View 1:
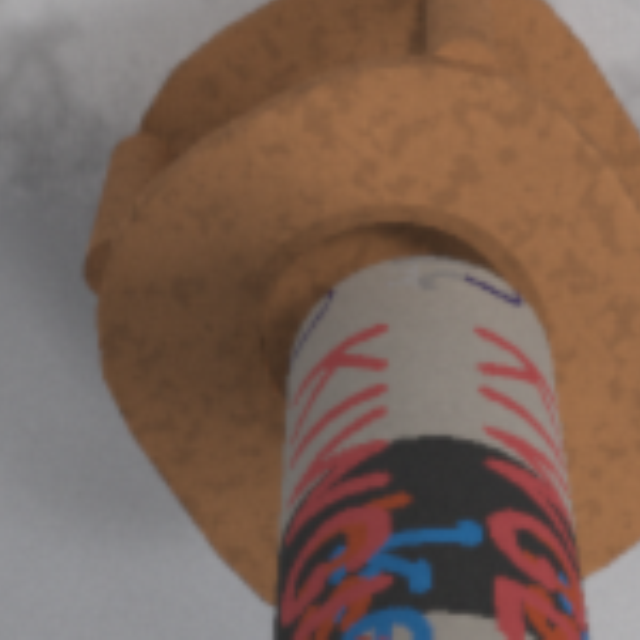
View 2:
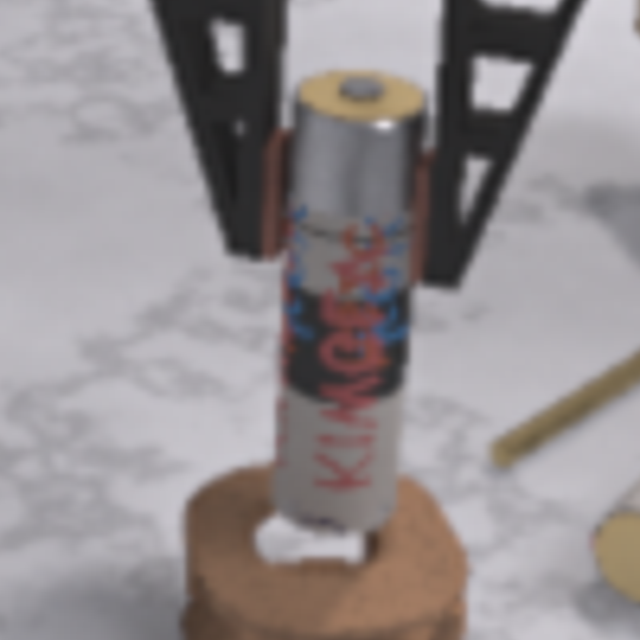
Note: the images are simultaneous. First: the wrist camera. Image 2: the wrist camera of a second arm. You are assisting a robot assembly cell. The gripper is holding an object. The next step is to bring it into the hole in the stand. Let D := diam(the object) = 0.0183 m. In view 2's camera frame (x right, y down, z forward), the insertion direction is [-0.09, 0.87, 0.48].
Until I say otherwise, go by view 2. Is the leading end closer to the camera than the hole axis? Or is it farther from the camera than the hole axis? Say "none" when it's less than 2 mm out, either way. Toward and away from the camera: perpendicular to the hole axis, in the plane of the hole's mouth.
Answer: none

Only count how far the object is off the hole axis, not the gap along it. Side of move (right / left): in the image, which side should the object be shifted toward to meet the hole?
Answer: Left

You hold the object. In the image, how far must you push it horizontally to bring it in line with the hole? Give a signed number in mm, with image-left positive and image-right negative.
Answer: +2.2 mm
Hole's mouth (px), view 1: (391, 349)
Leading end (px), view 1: (420, 373)
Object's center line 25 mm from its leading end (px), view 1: (429, 597)
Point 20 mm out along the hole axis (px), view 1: (392, 513)
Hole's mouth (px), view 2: (317, 531)
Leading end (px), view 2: (334, 502)
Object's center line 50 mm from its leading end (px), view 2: (354, 195)
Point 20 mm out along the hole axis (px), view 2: (323, 417)
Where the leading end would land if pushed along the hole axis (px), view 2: (332, 530)
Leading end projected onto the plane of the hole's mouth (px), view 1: (419, 335)
